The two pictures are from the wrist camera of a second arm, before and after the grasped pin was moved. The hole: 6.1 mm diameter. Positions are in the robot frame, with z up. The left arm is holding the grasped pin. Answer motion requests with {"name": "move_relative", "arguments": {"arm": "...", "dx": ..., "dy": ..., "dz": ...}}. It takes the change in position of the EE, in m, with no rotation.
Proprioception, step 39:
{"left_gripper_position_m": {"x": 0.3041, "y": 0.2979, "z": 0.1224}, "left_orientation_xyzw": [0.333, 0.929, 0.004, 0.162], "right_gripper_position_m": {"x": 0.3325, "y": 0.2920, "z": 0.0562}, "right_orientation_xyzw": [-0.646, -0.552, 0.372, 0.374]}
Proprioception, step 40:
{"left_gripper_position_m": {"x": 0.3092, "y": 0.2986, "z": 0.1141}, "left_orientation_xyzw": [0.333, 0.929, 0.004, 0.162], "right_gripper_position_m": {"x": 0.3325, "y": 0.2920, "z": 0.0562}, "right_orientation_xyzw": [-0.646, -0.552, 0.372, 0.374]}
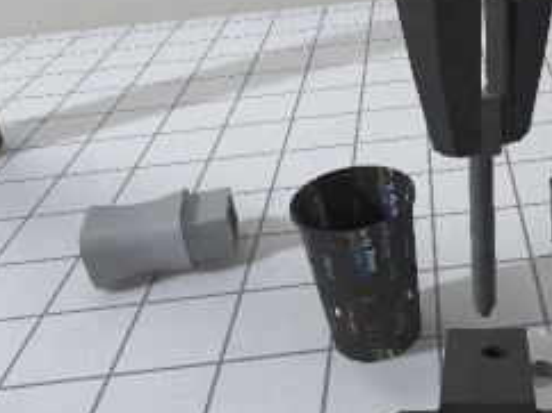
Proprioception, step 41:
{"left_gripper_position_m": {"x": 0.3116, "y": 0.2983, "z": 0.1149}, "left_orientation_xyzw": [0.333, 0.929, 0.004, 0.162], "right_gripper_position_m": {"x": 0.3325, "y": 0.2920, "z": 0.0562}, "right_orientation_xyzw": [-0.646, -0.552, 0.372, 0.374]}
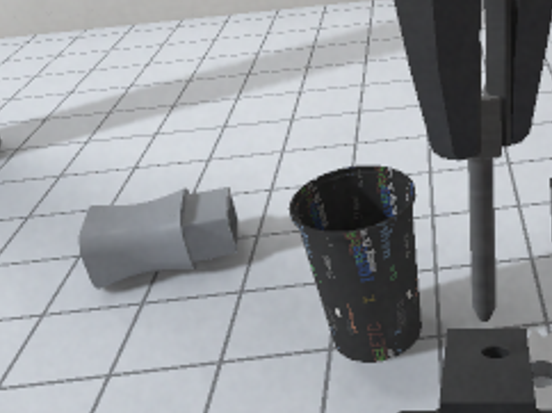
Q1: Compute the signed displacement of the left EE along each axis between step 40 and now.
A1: {"x": 0.0024, "y": -0.0003, "z": 0.0008}
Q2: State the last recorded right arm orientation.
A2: [-0.646, -0.552, 0.372, 0.374]
